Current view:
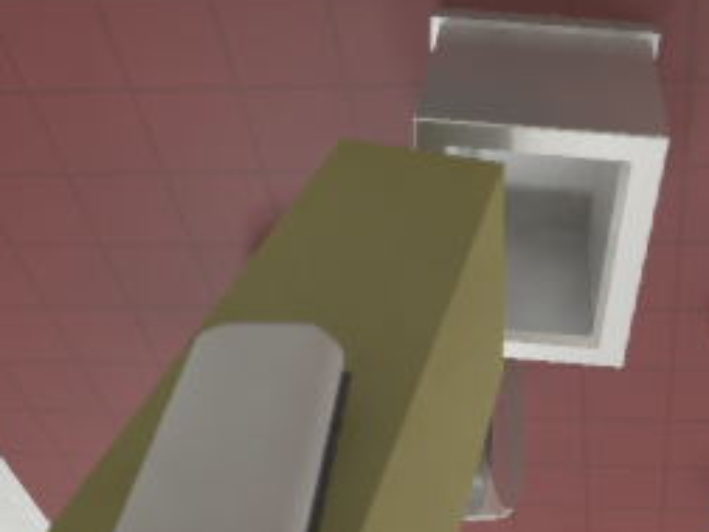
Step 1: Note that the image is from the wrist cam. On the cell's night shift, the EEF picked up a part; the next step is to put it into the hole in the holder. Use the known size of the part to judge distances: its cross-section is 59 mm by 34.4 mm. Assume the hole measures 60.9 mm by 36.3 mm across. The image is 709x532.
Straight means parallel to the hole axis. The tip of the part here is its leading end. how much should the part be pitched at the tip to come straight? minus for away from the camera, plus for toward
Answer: +4°
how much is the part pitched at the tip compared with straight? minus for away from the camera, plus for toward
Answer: -4°
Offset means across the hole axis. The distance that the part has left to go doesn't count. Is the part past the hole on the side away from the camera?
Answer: No
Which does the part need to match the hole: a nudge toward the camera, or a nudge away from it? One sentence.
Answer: It needs a nudge away from the camera.
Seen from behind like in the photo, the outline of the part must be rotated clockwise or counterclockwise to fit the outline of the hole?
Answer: clockwise
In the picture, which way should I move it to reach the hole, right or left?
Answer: right
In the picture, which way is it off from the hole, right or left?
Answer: left
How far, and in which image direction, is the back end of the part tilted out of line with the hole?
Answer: 10° to the left
